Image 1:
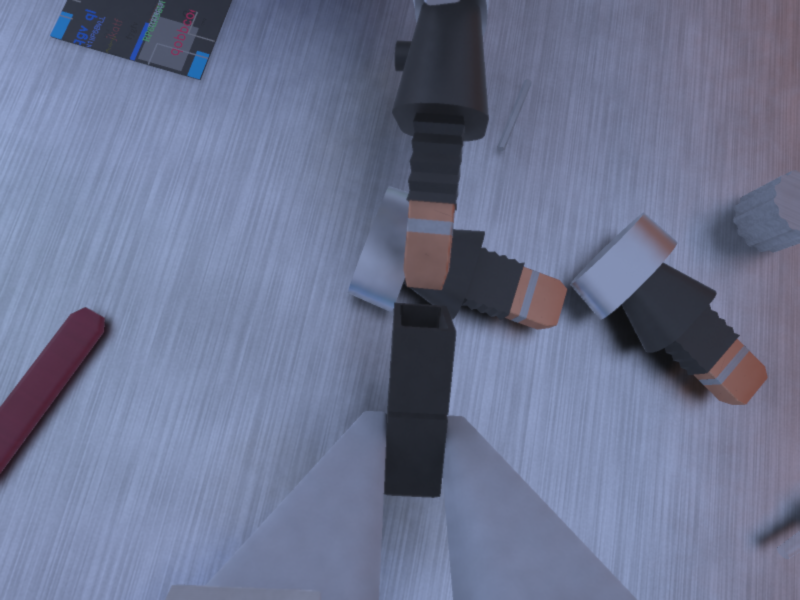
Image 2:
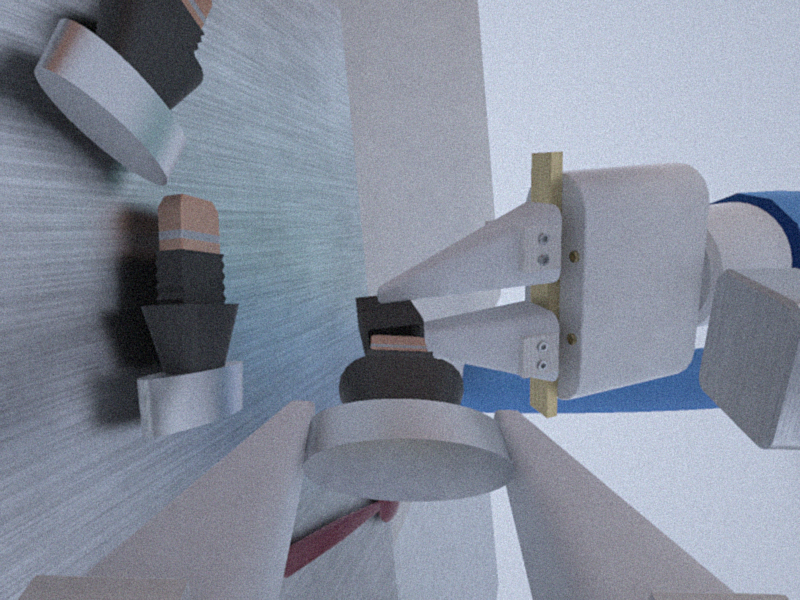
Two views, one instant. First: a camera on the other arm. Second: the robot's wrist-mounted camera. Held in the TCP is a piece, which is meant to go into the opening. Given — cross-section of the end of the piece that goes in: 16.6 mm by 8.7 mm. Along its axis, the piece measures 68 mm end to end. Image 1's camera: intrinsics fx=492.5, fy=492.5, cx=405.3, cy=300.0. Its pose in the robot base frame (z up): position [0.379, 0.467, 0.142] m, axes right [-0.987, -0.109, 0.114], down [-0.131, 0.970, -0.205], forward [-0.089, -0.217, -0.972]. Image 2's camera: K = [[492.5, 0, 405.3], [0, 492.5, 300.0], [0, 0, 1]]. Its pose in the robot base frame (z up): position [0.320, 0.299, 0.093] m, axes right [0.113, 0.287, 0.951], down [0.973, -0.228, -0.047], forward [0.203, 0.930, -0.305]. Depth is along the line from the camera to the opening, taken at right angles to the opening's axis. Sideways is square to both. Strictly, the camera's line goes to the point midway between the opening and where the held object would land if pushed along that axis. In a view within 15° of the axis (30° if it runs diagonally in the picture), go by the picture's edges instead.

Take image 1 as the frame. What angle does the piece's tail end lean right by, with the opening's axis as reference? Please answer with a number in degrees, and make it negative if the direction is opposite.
1
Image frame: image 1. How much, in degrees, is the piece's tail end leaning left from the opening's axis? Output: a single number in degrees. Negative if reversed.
-1
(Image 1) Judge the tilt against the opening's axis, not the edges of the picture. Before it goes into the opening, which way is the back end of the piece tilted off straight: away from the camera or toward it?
The back end is tilted 6° away from the camera.
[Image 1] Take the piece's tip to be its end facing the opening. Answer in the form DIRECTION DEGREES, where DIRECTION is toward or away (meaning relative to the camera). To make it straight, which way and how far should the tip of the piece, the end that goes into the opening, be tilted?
away 6
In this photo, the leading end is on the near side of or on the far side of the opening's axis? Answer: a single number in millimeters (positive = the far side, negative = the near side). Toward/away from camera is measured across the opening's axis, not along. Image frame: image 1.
0.3
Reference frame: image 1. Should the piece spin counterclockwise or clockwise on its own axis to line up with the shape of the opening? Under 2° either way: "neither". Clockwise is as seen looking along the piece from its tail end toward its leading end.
Counterclockwise
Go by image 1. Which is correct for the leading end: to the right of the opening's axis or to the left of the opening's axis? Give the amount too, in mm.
Right, 0.3 mm
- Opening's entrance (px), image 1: (422, 315)
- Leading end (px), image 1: (426, 285)
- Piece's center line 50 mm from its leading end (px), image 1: (450, 33)
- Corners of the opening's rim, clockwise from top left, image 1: (400, 304), (440, 307), (448, 329), (401, 326)
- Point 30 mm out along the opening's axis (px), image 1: (434, 170)
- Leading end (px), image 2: (396, 346)
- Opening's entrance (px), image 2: (394, 340)
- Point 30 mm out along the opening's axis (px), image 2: (410, 377)
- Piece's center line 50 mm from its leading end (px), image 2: (405, 423)
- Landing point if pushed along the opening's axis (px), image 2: (393, 339)
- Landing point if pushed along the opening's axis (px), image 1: (423, 315)
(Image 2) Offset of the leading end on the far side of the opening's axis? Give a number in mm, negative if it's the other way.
-0.4
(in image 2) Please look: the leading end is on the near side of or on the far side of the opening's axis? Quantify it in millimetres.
Near side, 0.4 mm
